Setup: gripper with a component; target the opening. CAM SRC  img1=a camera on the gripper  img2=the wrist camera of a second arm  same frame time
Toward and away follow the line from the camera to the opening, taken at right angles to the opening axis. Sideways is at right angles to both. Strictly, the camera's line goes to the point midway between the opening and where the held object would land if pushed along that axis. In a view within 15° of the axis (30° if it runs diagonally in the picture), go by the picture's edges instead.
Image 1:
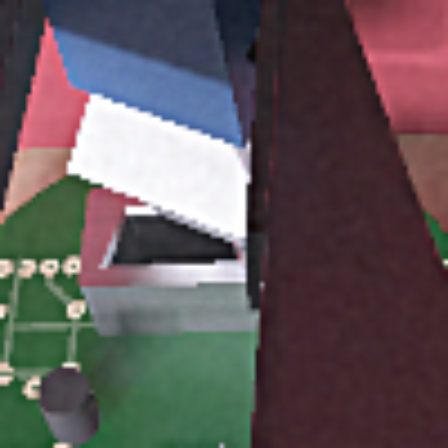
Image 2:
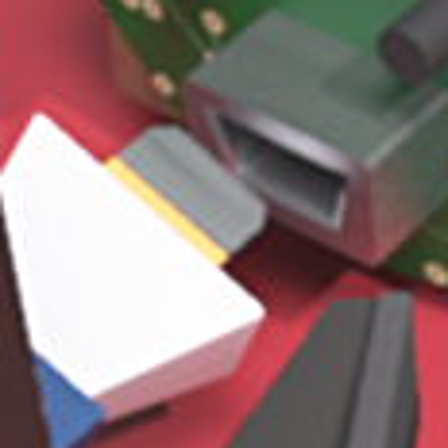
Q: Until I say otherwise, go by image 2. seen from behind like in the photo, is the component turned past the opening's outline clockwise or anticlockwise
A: clockwise
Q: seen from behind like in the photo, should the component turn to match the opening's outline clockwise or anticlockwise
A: anticlockwise
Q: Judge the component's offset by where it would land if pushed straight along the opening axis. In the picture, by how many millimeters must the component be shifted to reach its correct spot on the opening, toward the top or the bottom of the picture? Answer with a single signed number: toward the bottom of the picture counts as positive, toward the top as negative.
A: +3 mm
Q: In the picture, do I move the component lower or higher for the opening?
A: Move it lower in the picture.
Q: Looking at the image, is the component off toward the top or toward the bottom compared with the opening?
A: It's off toward the top of the image.
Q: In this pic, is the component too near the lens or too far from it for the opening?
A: Too far
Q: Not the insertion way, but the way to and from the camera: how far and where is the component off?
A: 3 mm too far from the camera
